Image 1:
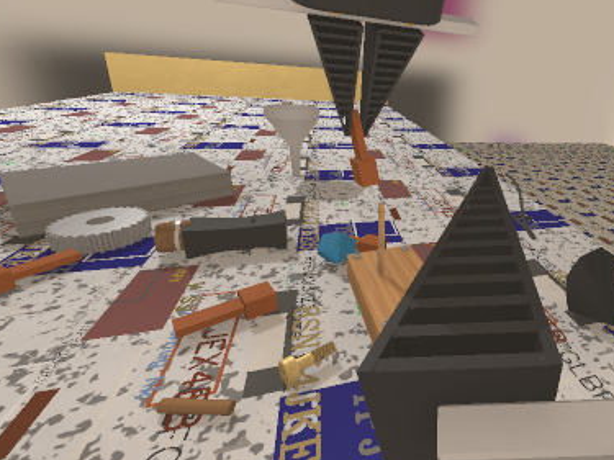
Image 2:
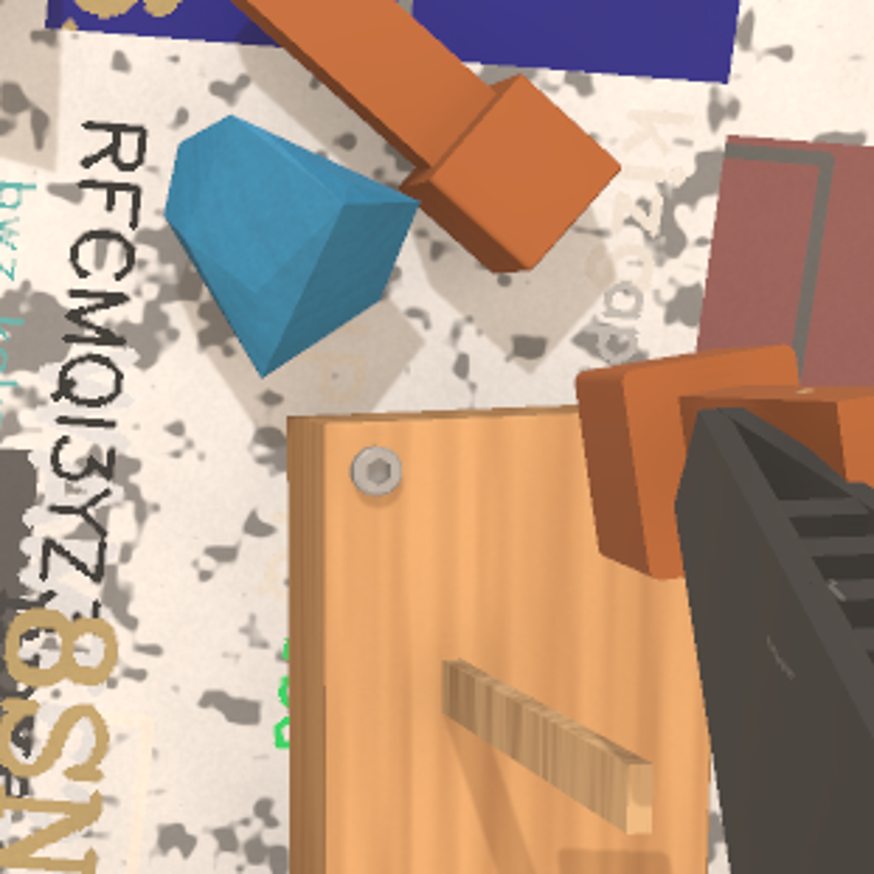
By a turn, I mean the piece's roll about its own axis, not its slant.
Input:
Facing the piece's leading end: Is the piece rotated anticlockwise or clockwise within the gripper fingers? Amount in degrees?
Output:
clockwise, 8 degrees
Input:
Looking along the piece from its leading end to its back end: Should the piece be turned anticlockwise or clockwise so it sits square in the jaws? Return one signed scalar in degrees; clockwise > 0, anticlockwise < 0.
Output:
-8
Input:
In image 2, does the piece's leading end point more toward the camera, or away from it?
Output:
away
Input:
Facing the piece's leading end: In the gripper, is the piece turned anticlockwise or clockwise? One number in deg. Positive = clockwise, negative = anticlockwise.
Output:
8
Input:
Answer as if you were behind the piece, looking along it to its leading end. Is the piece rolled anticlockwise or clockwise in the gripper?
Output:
anticlockwise
